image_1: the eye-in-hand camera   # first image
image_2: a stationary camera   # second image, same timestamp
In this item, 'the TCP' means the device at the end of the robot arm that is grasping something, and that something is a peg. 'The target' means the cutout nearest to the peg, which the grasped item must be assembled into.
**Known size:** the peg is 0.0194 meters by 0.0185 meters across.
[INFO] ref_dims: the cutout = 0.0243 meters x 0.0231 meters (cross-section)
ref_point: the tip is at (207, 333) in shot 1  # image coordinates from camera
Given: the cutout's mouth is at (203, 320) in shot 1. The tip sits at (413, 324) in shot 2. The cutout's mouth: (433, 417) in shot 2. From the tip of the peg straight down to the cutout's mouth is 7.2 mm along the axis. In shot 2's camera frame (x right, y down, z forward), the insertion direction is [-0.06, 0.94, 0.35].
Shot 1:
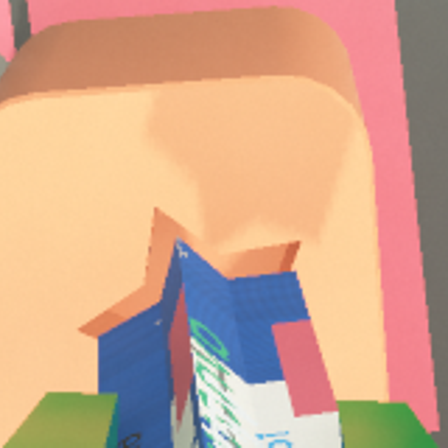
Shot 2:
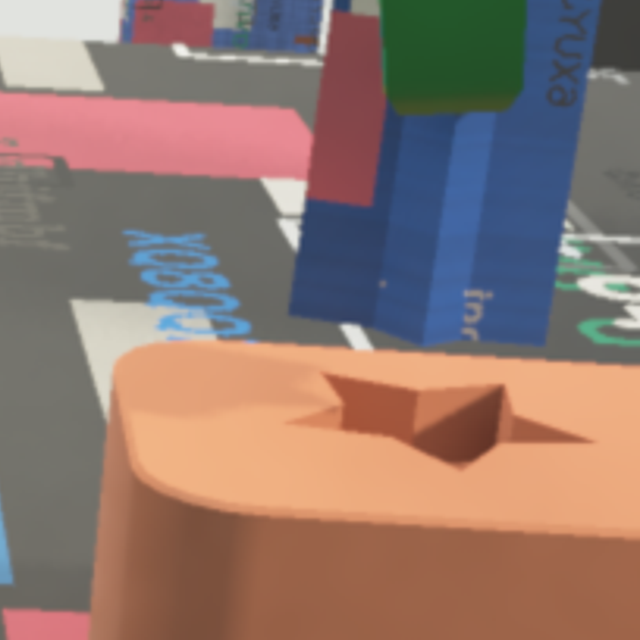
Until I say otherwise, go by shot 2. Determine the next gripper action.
Swing the peg's back end 7° towards the camera, pivoting on its tip. Roll it 6° counterclockwise, as seen from its back end. Move the peg 2 mm right. Then guide it straight in.
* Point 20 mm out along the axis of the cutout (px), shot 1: (195, 434)
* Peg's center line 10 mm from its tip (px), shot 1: (216, 392)
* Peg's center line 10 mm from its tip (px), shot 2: (432, 195)
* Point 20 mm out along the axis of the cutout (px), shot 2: (466, 165)
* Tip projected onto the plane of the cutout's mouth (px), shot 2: (401, 412)
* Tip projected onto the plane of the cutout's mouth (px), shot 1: (209, 297)
